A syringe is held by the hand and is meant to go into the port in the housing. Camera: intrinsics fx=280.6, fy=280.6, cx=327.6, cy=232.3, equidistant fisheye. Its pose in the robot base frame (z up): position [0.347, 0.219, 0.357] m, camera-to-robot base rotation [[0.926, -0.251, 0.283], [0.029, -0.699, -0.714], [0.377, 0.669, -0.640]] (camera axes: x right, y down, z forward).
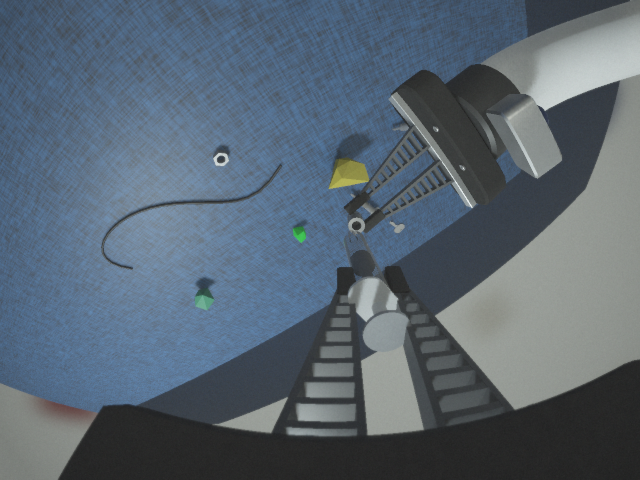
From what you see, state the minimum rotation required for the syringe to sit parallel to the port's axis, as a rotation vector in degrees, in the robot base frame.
[-1, -3, 1]
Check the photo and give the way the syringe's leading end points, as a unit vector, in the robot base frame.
[0.32, -0.48, -0.82]
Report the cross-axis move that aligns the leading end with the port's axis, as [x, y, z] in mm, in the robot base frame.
[4.2, 0.7, 1.5]
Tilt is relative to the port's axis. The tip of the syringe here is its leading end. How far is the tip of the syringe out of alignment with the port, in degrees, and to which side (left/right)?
3 degrees, left
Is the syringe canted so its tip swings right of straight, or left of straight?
Left
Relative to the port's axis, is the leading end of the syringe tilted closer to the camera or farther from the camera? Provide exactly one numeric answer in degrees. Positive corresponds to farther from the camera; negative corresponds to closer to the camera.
-1
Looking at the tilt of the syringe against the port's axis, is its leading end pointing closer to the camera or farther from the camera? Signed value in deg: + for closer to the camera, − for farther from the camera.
1
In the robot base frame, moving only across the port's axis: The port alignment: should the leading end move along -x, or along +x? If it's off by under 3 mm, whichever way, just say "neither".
+x
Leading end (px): (351, 232)
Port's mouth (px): (356, 225)
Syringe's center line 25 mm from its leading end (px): (356, 245)
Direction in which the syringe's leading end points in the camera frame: [-0.03, -0.29, 0.96]
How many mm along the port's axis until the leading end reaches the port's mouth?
Hard to tell at this size: probably 9 to 29 mm. A closer look would help.
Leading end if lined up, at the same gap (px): (358, 232)
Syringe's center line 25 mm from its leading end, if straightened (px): (353, 245)
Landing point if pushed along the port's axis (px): (350, 226)
